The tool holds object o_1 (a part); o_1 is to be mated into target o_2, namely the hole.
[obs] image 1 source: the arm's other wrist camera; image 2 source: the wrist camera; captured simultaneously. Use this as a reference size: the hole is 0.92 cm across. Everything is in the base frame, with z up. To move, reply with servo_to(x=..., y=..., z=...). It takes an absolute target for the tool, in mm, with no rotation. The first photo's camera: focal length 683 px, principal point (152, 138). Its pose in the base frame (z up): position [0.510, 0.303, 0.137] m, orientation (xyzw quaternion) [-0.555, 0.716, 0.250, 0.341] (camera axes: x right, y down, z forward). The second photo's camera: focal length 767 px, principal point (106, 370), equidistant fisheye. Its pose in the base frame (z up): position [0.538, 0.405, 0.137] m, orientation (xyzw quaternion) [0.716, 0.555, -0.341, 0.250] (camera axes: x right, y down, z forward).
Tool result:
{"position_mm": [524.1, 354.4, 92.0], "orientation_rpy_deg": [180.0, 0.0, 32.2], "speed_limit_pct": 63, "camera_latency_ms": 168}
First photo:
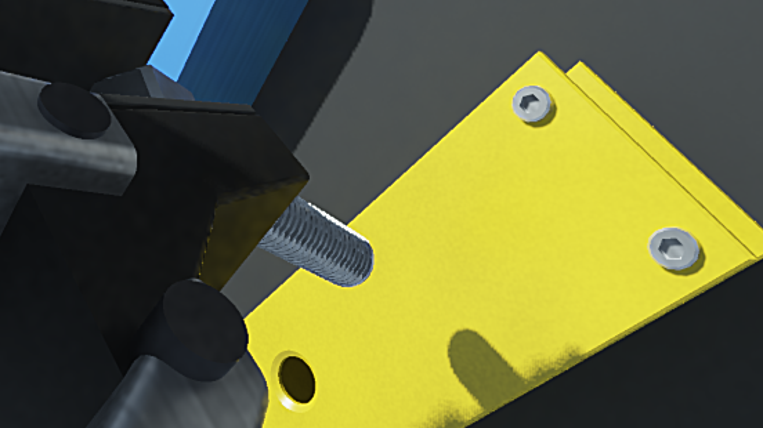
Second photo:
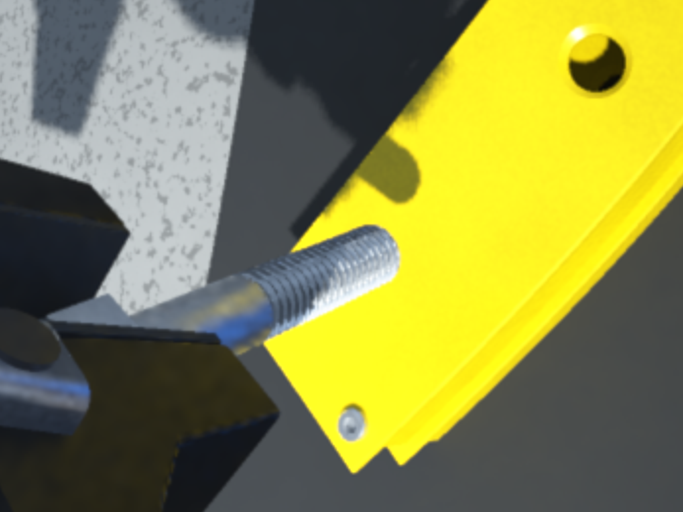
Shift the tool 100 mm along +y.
servo_to(x=524.1, y=454.4, z=92.0)
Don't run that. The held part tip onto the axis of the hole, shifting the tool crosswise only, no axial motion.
servo_to(x=503.1, y=387.7, z=92.0)
